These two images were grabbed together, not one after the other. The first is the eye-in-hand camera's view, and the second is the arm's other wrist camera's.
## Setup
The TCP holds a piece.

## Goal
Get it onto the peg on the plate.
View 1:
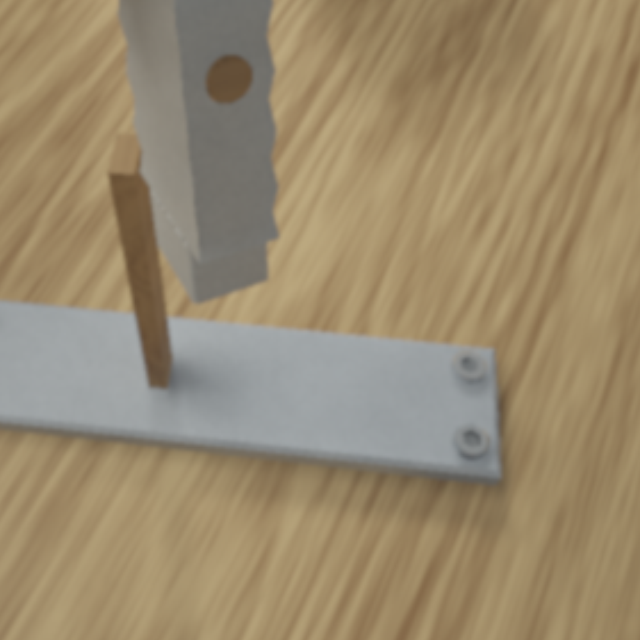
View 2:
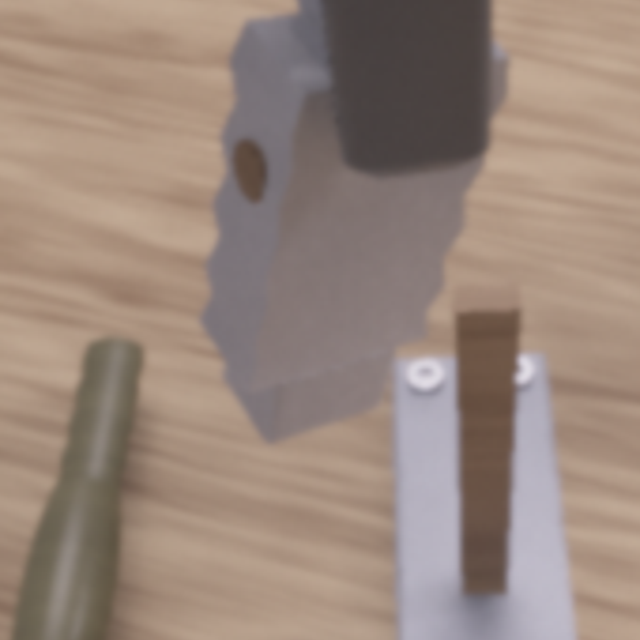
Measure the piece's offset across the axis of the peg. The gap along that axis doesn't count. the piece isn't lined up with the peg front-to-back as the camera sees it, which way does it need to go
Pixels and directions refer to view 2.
back, away from the camera
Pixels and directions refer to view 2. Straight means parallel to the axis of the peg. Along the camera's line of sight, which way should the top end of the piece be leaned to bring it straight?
Toward the camera
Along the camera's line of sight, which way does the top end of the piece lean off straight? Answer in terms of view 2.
Away from the camera
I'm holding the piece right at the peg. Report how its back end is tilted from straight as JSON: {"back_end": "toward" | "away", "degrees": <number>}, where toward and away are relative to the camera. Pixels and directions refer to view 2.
{"back_end": "away", "degrees": 4}
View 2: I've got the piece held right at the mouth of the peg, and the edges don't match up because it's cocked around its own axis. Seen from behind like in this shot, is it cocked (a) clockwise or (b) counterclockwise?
b
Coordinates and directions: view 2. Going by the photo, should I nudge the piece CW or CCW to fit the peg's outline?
Nudge it 31° CW.
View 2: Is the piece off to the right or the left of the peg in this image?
The left
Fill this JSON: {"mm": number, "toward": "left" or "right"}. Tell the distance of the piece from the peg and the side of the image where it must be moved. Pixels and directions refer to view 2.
{"mm": 19.1, "toward": "right"}
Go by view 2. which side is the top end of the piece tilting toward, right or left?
right
